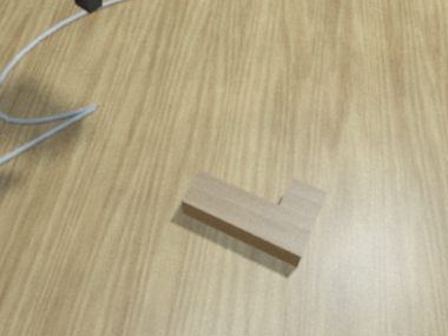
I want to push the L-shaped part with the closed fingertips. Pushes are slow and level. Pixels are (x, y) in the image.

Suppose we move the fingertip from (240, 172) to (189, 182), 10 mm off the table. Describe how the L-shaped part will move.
It slides, and turns counterclockwise by about 10° (seen from above).

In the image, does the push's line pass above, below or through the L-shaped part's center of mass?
Above it

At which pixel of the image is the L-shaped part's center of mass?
(259, 214)

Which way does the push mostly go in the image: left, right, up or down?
left
